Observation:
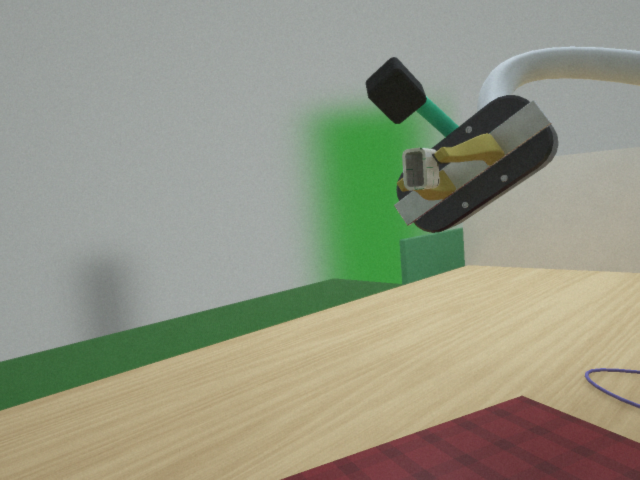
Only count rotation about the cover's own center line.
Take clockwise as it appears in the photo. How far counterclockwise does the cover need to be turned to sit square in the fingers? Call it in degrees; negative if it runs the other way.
31
